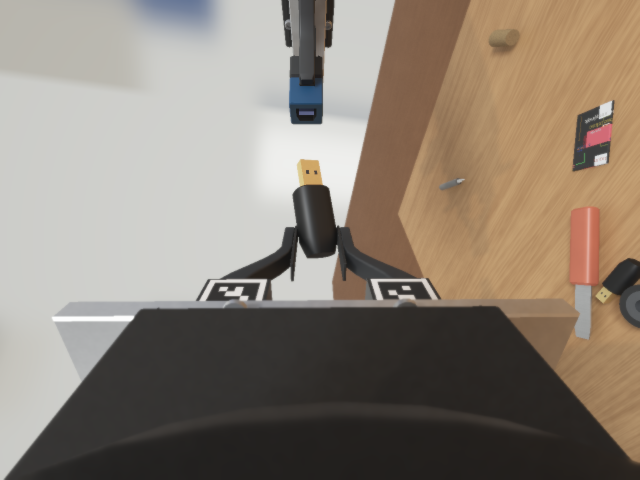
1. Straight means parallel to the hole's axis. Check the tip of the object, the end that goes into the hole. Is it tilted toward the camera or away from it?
Toward the camera
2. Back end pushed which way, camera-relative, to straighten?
Toward the camera.
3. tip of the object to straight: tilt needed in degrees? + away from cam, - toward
+2°
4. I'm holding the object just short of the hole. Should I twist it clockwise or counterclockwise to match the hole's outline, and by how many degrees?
Counterclockwise, 22 degrees.
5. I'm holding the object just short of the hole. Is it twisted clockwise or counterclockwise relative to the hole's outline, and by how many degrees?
Clockwise, 22 degrees.
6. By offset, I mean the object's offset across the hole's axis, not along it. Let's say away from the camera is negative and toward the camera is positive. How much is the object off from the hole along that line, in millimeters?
-1.3 mm
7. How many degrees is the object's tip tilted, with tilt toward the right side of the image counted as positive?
-9°
